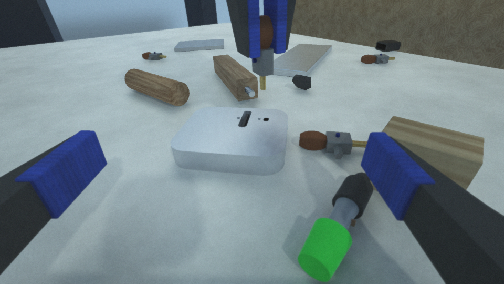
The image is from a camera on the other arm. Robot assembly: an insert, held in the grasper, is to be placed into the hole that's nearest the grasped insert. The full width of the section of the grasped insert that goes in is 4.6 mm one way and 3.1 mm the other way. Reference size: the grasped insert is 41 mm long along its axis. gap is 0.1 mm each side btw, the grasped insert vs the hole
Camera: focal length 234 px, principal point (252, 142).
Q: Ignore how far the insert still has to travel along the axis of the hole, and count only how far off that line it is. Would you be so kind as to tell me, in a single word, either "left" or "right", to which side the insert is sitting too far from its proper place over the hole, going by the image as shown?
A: left

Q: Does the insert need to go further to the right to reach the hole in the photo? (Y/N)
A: Y

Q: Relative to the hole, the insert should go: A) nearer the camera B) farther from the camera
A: A

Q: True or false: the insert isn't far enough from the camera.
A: False
